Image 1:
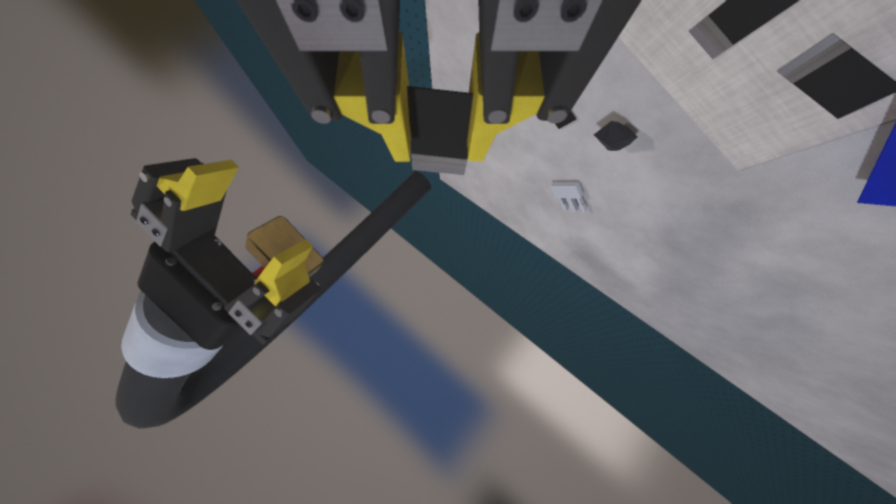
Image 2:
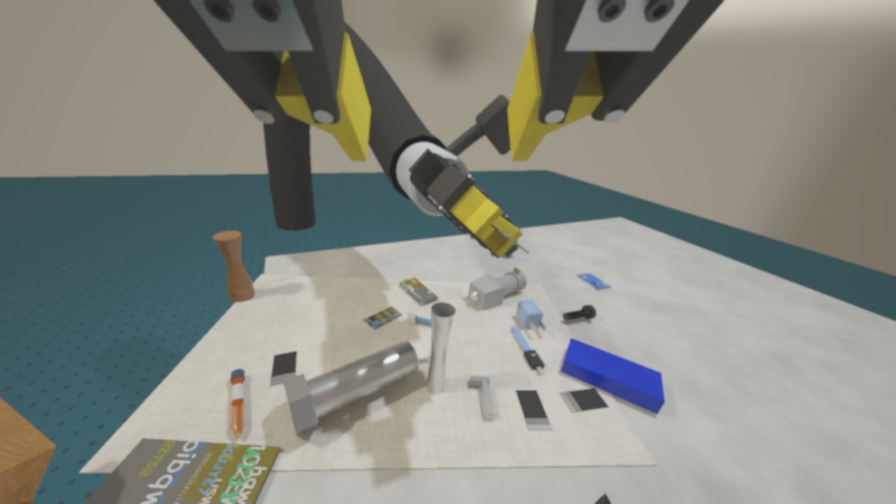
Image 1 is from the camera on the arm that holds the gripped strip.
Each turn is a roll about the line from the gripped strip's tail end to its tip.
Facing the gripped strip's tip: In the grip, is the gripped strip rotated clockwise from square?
No
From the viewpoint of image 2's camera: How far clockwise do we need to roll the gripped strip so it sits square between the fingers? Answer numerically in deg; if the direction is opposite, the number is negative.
5.6
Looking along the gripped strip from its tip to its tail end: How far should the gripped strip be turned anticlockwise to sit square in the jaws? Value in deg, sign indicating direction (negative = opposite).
-5.6
